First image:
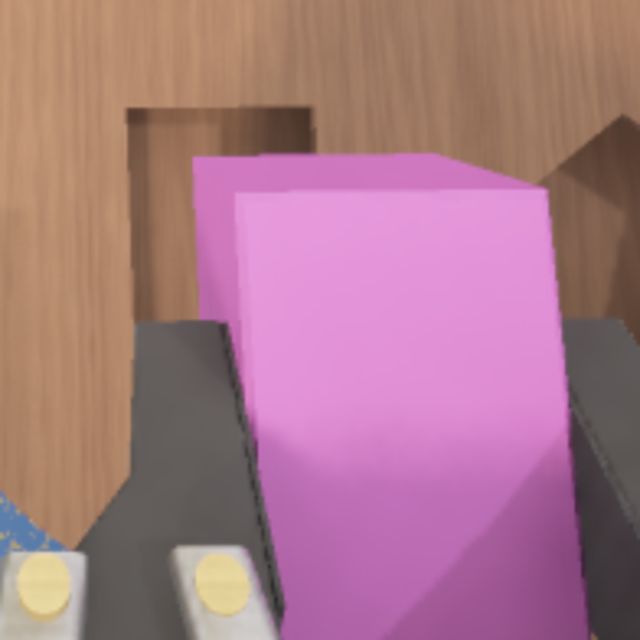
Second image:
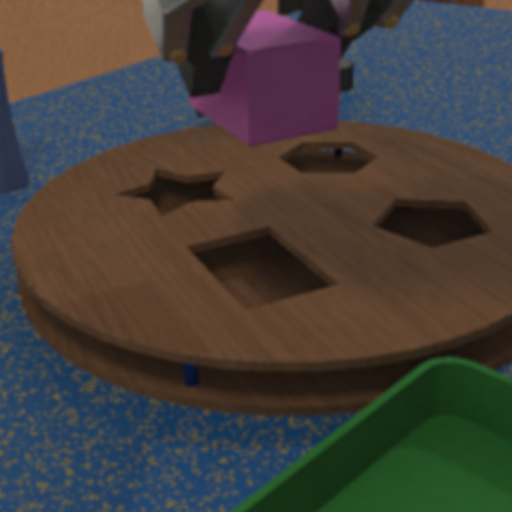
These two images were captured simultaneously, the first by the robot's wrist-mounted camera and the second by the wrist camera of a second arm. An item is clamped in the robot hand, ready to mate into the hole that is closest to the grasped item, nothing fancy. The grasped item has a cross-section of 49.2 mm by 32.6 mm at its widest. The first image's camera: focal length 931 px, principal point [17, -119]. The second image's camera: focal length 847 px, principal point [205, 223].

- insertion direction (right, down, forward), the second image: [0.05, 0.90, 0.43]
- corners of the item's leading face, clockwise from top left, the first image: [198, 162], [425, 159], [457, 543], [215, 543]
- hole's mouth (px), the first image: [227, 249]

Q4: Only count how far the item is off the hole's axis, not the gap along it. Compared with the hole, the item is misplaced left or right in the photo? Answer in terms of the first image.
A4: Right

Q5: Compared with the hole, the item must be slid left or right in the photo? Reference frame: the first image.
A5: Left
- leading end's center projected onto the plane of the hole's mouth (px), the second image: [263, 262]
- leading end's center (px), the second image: [260, 117]
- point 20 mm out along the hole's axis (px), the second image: [257, 215]
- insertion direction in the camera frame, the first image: [0.03, 0.16, 0.99]
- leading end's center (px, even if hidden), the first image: [323, 346]
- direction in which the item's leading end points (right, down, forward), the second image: [0.05, 0.90, 0.43]
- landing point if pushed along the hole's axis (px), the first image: [237, 248]

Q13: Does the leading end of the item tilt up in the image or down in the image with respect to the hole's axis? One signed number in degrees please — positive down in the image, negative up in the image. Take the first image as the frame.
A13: 0
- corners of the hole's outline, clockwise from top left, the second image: [185, 246], [269, 226], [339, 284], [245, 310]
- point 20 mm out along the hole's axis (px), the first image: [249, 276]
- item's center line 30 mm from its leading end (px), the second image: [258, 30]
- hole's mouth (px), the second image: [258, 264]
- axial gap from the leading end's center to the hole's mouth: 56.6 mm
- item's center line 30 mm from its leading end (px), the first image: [410, 444]
